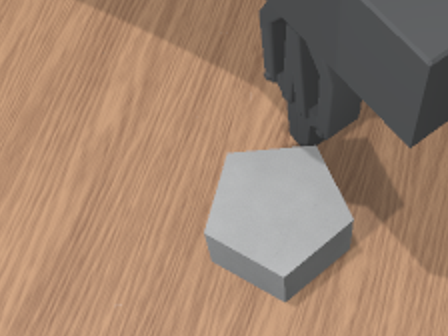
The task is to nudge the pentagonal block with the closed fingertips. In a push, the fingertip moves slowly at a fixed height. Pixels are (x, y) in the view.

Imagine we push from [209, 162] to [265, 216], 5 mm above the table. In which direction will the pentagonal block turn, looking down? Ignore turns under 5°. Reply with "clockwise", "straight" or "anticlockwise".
straight
